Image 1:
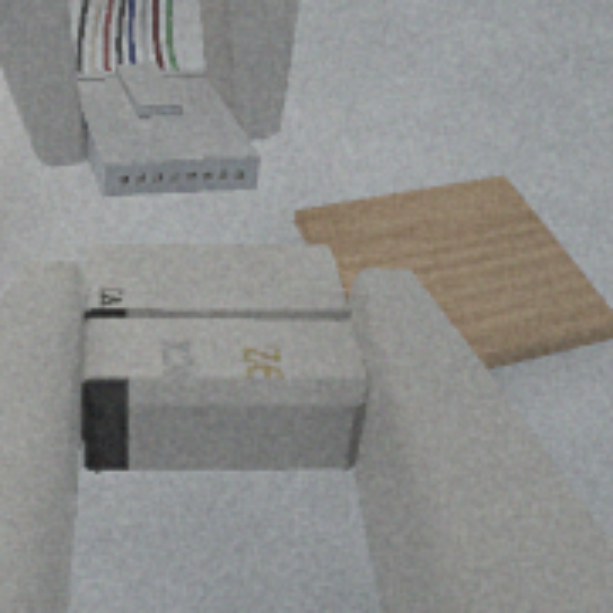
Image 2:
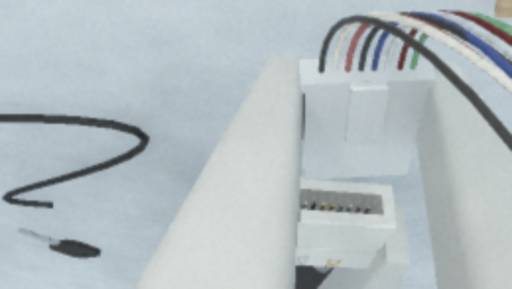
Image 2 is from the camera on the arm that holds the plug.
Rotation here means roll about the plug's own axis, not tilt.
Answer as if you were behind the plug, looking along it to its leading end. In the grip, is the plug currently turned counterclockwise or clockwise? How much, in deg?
5° counterclockwise
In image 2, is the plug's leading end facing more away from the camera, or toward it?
away
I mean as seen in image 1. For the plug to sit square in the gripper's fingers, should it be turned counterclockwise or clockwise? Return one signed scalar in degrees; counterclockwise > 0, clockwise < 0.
5
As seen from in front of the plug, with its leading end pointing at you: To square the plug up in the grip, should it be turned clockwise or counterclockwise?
counterclockwise
